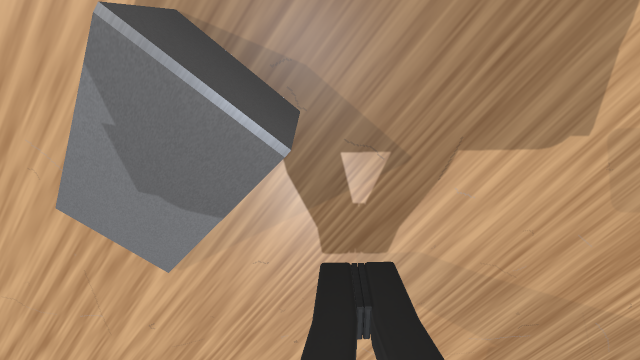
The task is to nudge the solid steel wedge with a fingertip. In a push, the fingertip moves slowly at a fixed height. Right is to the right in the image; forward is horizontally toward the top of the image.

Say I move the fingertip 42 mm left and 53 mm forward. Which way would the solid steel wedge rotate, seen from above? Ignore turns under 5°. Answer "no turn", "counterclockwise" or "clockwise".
counterclockwise
